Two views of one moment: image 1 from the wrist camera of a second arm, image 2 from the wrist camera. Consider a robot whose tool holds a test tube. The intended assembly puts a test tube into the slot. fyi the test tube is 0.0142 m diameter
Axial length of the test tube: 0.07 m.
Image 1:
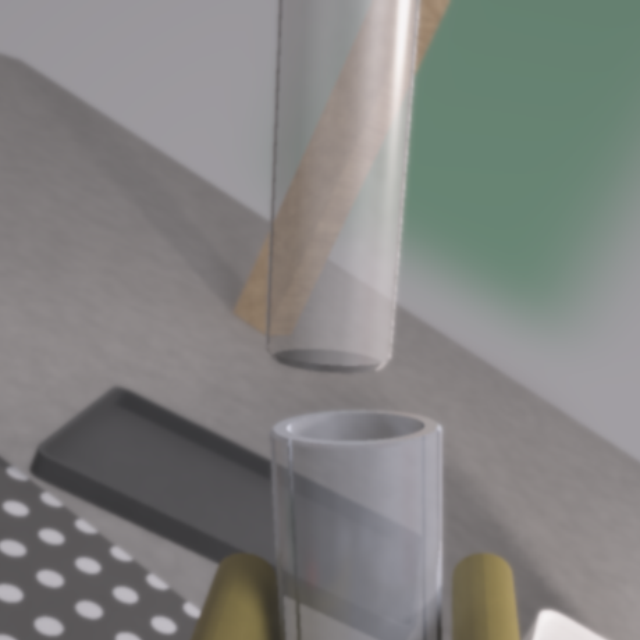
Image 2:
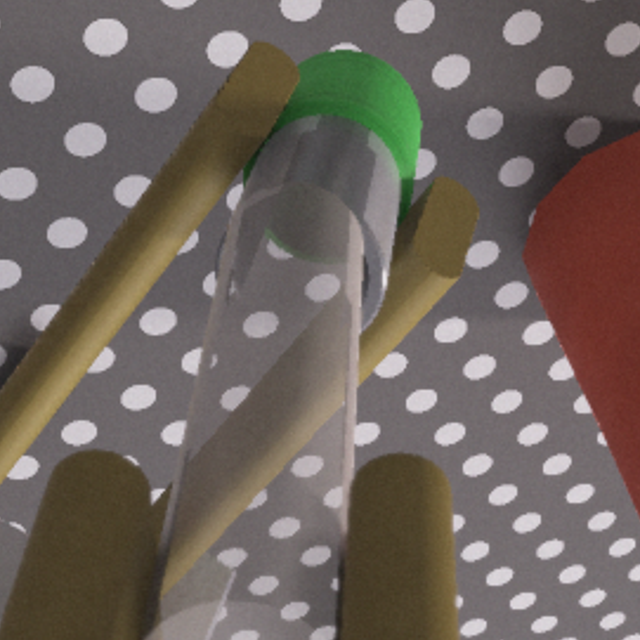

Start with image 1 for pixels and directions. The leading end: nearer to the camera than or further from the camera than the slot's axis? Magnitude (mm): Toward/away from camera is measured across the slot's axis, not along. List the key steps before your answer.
Image 1: leading end at [328, 360], slot at [356, 425]
Image 2: leading end at [295, 241], slot at [300, 276]
Let g be the gap along the axis, d the offset away from image 1's camera, and s the offset to the right in image 1
s ≈ -2.9 mm
In image 1 it looks 7.5 mm out along the axis: 0.98 g + 0.21 d = 7.5
In image 2 it looks -3.4 mm out along the axis: 0.37 g - 0.9 d + 0.22 s = -3.4
Solving: g = 6.4 mm, d = 5.7 mm
So: 5.7 mm further
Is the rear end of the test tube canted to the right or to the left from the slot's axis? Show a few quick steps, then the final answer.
Leading end at [328, 360]
30 mm back along its center line: [345, 75]
If it were straight, that would be at [318, 75]
The difference has a component of 27.0 px to the right
At about 9.64 px/mm, that's 27.0 / 9.64 = 2.8 mm
Its rear end leans asin(2.8 / 30) = 5° that way, so its leading end points to the left
So: Right
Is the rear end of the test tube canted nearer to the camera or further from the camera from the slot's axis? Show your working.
If it were straight, the test tube would be seen about 82° from end-on
It's seen about 78° from end-on
Its rear end leans 82 - 78 = 4° nearer to the camera, so its leading end points further from the camera
So: Nearer
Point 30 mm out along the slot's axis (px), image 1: [348, 136]
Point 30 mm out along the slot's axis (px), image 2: [266, 390]
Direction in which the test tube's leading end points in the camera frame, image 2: [0.00, -0.51, 0.86]
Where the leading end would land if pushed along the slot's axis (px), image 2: [302, 221]
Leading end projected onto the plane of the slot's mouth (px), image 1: [330, 416]
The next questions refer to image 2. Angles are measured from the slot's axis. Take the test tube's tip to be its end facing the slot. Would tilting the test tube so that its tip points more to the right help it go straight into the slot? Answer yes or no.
yes
